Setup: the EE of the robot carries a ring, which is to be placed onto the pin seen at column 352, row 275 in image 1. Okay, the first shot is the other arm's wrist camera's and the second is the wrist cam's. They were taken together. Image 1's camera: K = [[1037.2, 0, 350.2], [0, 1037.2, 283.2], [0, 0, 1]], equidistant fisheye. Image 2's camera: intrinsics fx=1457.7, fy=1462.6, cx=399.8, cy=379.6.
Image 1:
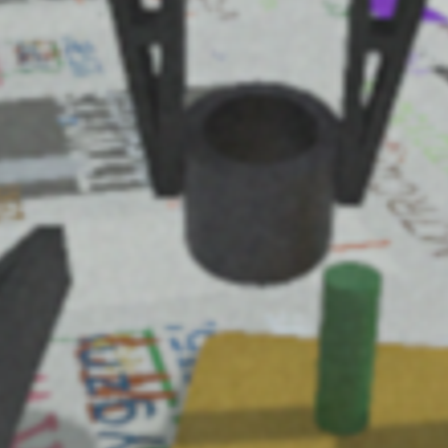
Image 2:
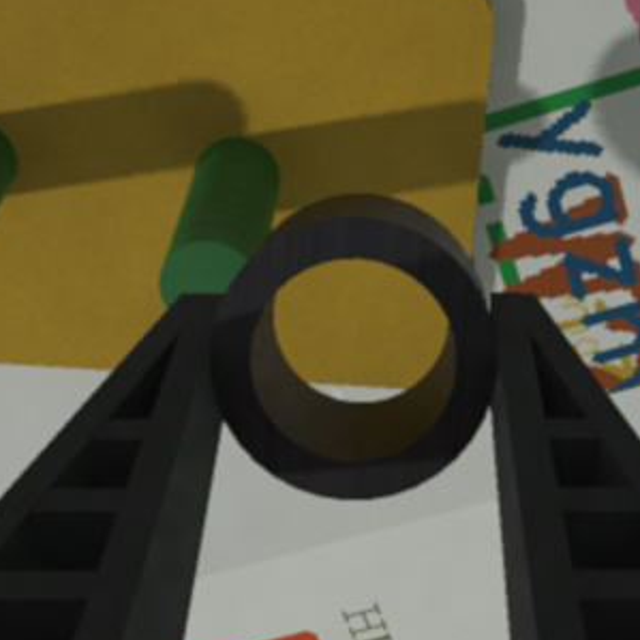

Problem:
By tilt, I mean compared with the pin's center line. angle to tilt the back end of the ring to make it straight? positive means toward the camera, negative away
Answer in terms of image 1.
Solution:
-18°
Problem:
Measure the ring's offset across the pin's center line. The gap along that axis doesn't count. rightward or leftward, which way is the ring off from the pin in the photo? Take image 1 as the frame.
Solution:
leftward
